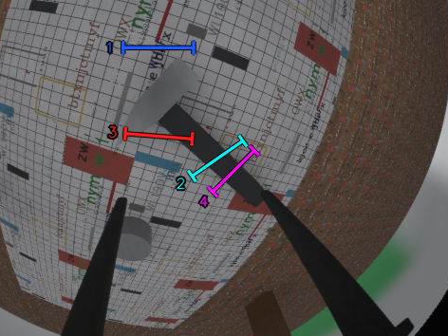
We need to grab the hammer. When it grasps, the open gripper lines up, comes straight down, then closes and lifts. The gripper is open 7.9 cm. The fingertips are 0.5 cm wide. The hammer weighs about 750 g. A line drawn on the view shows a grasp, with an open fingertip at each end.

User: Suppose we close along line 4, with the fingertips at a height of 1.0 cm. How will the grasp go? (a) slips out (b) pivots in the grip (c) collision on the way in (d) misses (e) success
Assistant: b
